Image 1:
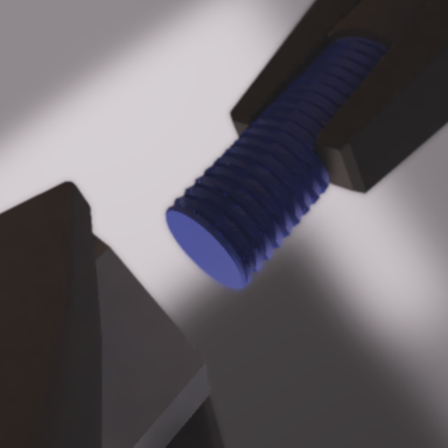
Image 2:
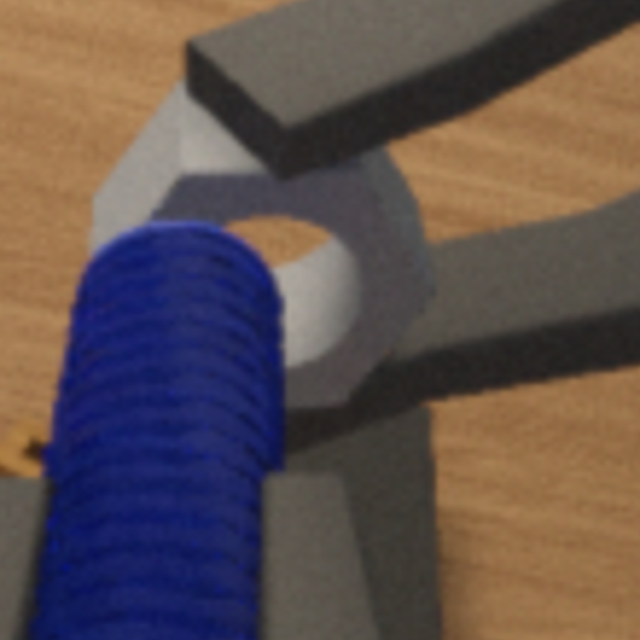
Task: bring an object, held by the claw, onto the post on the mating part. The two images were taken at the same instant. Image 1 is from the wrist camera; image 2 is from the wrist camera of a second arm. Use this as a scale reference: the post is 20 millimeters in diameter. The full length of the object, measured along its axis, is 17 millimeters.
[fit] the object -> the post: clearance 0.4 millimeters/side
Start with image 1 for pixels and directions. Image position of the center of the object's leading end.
[129, 292]
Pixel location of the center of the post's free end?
[201, 249]
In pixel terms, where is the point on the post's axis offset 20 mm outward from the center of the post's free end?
[128, 327]
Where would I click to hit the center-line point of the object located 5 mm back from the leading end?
[106, 315]
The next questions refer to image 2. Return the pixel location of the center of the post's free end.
[179, 303]
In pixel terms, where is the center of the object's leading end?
[265, 296]
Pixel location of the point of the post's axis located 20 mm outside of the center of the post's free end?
[189, 184]
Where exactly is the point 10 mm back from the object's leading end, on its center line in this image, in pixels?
[260, 236]
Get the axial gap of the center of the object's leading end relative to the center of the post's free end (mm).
19.1
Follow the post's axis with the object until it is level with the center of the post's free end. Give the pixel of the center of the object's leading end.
[263, 415]
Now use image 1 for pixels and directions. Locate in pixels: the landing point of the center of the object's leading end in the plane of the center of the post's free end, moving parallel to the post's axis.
[206, 211]
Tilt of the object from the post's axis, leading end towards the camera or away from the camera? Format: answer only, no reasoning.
Towards
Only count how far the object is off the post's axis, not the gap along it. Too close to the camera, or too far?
Too close.
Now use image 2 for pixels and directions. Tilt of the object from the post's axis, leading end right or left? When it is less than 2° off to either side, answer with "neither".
Right
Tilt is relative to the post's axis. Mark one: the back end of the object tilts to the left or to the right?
left
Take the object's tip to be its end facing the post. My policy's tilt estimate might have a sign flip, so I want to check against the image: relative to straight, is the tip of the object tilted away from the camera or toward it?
The tip is tilted away from the camera.
